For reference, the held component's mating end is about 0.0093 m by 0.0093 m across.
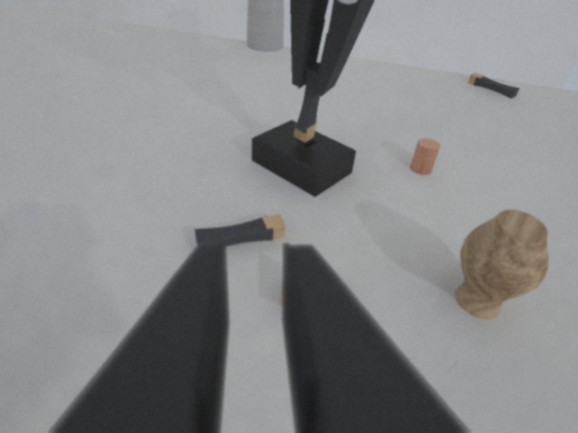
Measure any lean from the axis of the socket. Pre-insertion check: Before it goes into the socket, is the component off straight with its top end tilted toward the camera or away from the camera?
Its top end is tilted 3.9° toward the camera.

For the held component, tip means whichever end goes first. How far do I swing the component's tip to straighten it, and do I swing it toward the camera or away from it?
3.9°, toward the camera

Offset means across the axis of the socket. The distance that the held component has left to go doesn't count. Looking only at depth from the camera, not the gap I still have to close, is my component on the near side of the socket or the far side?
It's on the near side.

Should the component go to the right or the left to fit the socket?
It should go to the right.

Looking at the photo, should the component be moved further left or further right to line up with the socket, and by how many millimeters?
Further right, 2.2 mm

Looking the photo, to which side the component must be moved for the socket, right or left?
Right

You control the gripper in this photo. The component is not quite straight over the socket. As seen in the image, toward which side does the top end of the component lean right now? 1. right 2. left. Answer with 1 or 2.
1

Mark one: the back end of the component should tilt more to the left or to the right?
left

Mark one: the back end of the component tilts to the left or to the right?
right
